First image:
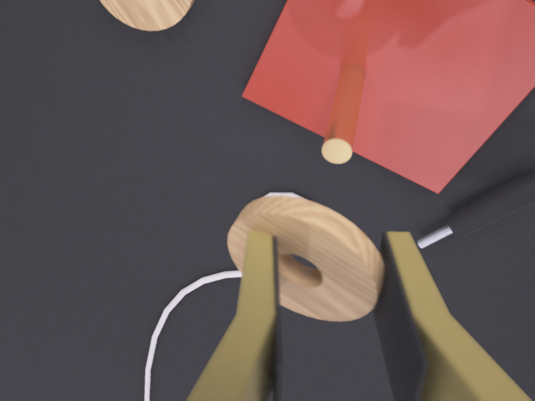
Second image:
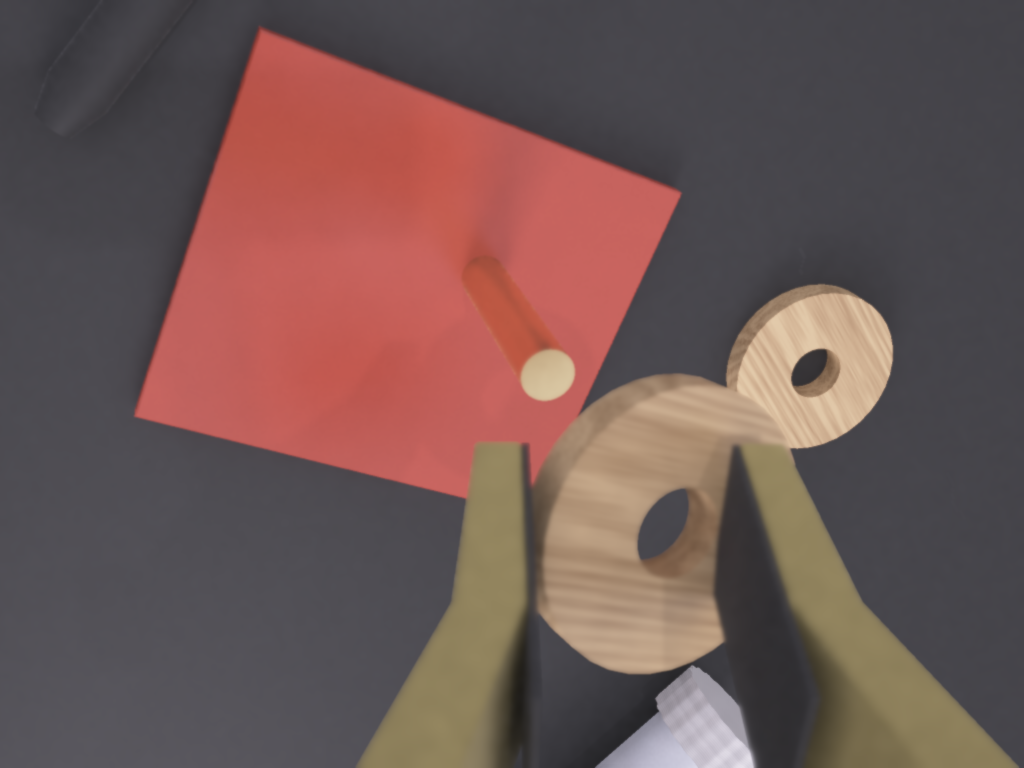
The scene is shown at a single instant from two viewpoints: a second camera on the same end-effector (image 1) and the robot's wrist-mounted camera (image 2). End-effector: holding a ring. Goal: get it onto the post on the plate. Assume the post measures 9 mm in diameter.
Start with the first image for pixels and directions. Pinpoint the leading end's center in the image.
(308, 252)

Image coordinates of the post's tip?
(336, 151)

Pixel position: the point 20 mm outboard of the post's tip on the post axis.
(327, 194)

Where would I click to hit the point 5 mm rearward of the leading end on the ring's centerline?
(300, 267)

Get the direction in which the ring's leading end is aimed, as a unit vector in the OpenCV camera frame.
[0.42, -0.69, 0.59]

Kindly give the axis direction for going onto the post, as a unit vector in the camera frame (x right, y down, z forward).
[0.21, -0.64, 0.74]

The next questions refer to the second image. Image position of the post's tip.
(548, 375)

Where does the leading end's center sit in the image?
(650, 516)

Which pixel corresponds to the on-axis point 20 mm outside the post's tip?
(585, 431)

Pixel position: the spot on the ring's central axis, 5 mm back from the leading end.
(673, 530)

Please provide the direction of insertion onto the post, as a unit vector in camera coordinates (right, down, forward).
[-0.24, -0.42, 0.88]

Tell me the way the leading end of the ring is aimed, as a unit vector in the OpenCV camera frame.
[-0.45, -0.25, 0.85]

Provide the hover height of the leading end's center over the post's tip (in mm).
43.1 mm

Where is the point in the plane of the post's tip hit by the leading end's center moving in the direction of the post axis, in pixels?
(557, 377)

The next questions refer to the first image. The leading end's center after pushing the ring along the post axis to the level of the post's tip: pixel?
(331, 149)

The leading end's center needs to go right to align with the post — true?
Yes

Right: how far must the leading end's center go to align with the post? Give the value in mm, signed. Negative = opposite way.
1.6

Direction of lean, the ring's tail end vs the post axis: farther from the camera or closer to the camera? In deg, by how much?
Farther, 9°

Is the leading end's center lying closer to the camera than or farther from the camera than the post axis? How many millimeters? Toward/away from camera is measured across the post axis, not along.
Closer, 0.4 mm

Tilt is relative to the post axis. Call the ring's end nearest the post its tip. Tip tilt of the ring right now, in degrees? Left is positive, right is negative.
-12°

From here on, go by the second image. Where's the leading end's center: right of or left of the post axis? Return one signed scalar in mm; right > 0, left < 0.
1.6

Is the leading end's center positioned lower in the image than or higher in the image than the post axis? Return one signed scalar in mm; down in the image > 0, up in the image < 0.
0.6

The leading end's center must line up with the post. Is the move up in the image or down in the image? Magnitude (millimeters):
Up, 0.6 mm
